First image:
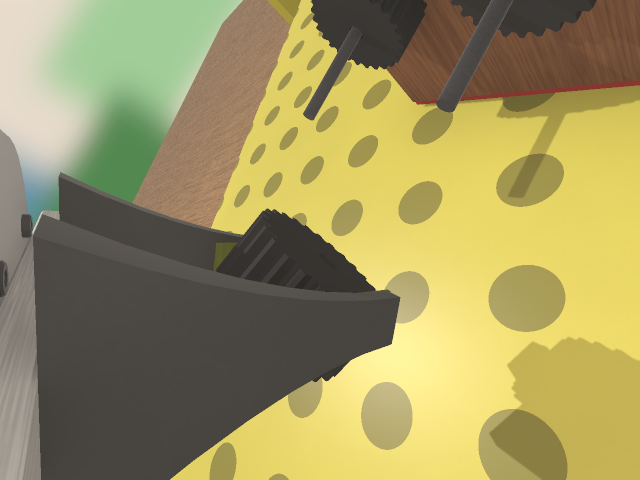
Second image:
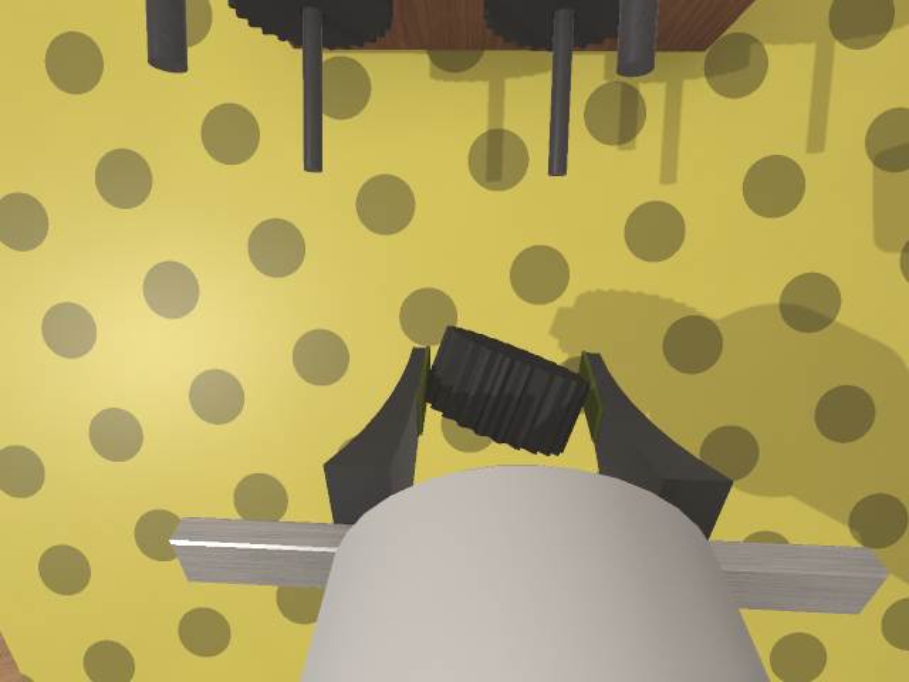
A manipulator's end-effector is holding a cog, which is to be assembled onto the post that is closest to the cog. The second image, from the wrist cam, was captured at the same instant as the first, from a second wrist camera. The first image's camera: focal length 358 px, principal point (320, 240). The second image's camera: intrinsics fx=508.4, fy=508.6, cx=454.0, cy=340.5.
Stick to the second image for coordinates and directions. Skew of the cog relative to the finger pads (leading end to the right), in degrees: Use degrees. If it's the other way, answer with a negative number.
19

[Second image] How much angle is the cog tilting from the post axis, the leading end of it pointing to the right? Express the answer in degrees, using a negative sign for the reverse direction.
19

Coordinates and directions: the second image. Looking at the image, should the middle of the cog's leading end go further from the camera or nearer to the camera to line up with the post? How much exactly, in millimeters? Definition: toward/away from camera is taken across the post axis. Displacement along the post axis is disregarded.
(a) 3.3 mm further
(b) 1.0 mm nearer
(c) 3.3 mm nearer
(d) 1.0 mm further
a

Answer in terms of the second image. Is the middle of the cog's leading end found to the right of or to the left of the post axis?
Left

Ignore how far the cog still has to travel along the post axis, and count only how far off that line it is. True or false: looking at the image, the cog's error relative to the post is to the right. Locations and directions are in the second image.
False

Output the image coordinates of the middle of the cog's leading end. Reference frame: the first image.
(327, 261)

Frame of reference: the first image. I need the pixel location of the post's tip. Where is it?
(445, 106)

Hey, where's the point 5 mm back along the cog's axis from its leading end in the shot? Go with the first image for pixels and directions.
(316, 275)

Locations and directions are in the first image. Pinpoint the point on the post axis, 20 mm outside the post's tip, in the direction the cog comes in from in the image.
(409, 172)

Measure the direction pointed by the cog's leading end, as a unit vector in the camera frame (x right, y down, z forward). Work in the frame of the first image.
[0.64, -0.74, -0.20]

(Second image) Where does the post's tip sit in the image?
(557, 174)

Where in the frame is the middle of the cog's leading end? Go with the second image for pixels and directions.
(518, 353)

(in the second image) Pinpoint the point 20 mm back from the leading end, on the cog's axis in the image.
(492, 417)

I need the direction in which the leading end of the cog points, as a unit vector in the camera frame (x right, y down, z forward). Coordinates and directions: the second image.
[0.36, -0.93, -0.11]

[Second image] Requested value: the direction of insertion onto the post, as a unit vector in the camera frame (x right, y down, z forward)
[0.02, -0.99, -0.11]

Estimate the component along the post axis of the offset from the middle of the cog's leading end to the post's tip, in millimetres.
49.8 mm

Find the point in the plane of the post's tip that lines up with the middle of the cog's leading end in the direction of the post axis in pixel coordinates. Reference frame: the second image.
(525, 172)

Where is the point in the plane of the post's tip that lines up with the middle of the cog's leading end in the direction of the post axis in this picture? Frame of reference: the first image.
(414, 102)
